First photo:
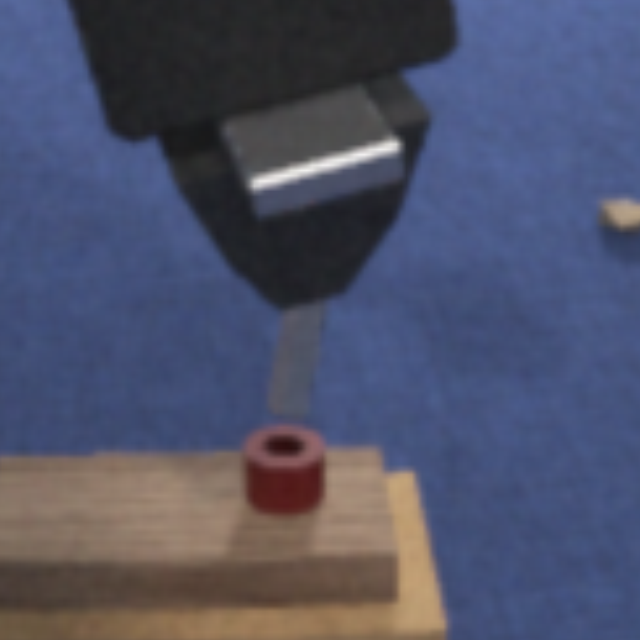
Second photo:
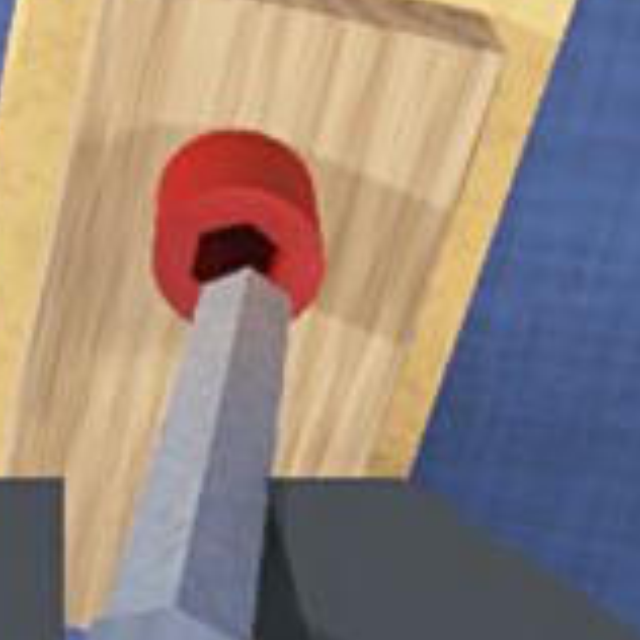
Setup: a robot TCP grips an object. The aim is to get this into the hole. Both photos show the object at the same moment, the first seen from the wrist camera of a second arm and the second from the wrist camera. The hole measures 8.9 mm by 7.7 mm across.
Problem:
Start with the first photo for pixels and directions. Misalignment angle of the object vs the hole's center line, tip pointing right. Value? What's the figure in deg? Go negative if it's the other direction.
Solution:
-10

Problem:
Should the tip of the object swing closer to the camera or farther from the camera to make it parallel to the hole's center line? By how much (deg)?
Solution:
Farther, 9 deg

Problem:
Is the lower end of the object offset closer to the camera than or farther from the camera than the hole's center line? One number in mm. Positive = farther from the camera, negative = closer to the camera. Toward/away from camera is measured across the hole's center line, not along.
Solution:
-0.5

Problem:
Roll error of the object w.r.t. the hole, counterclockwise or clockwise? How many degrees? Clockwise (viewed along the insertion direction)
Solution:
Counterclockwise, 10 deg

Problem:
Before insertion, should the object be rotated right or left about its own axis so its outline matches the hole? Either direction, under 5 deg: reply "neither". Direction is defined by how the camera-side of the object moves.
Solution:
Left
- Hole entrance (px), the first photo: [284, 446]
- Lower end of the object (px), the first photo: [287, 411]
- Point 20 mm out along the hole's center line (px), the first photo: [284, 353]
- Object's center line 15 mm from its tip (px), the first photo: [300, 336]
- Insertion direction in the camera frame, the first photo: [0.03, 0.93, 0.37]
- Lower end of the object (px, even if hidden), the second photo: [246, 314]
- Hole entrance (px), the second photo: [237, 264]
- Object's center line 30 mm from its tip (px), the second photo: [203, 521]
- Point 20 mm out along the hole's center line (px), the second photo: [242, 418]
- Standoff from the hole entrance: 7.8 mm
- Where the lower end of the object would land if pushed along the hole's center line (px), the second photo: [244, 260]
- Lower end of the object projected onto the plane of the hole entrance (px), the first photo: [287, 447]
